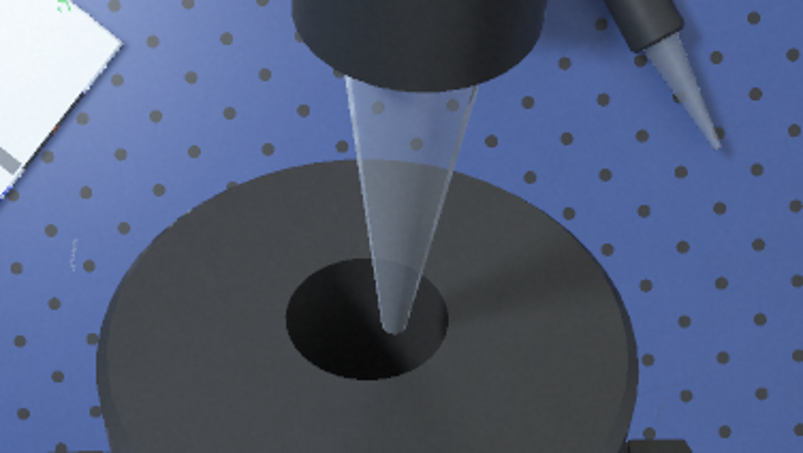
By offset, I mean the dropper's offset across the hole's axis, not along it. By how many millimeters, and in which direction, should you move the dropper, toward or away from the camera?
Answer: 1 mm away from the camera

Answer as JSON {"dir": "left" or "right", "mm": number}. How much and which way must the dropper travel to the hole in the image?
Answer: {"dir": "left", "mm": 2}

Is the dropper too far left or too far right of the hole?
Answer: right

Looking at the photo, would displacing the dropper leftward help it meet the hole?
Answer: Yes

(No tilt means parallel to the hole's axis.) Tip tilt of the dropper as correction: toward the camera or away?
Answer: As correction, the tip should be tilted 5.6° toward the camera.

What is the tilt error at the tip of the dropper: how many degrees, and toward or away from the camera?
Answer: 5.6° away from the camera

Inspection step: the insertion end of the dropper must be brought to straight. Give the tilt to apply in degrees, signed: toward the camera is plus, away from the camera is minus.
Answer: 5.6°
